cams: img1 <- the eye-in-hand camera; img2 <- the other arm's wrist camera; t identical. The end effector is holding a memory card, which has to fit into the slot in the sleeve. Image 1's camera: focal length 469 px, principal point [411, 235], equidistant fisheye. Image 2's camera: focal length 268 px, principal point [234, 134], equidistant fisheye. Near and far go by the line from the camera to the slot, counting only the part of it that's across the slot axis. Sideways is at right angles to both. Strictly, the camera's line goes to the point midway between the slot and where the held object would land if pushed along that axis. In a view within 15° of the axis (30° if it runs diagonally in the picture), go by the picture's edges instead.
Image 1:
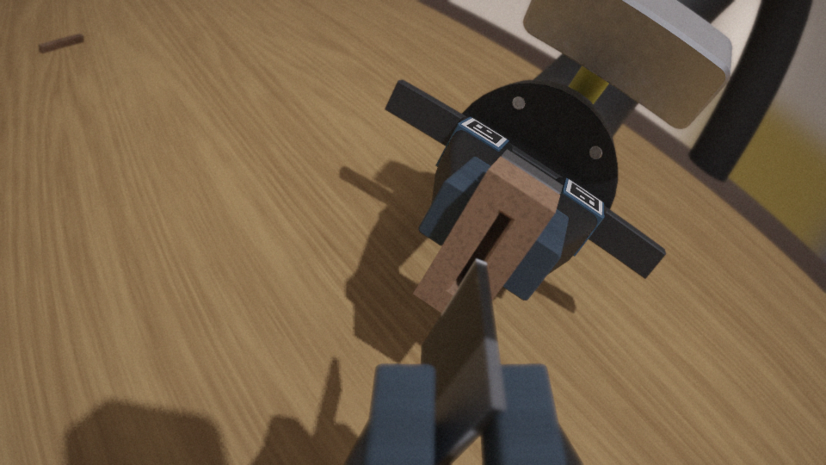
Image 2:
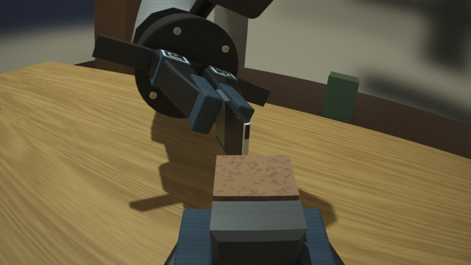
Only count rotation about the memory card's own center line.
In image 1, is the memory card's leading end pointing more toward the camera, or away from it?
Away
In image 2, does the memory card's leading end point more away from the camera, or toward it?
Toward
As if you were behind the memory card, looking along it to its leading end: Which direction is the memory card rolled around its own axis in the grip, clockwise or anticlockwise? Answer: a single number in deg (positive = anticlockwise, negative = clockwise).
-24
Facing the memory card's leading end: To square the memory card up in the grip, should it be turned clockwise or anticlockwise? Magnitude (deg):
24° clockwise
